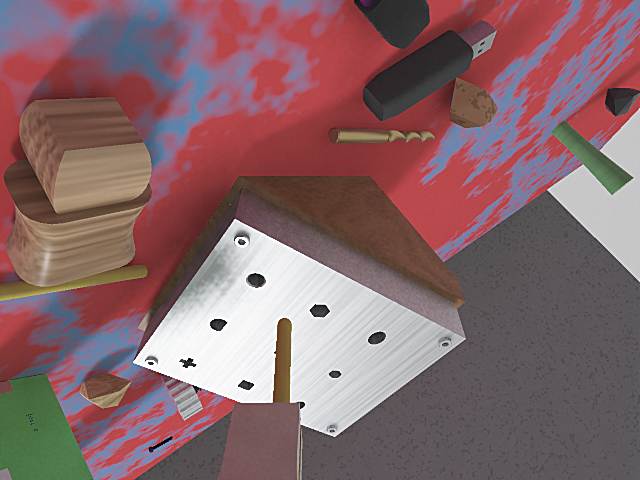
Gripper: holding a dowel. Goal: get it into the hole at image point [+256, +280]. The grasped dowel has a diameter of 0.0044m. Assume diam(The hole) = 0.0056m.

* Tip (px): [284, 319]
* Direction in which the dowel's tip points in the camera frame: [-0.02, -0.62, 0.78]
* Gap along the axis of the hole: 16.8 mm
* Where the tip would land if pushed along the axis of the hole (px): [287, 281]
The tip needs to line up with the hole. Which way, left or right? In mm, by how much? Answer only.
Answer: 10.4 mm left
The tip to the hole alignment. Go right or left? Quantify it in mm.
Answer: 10.4 mm left
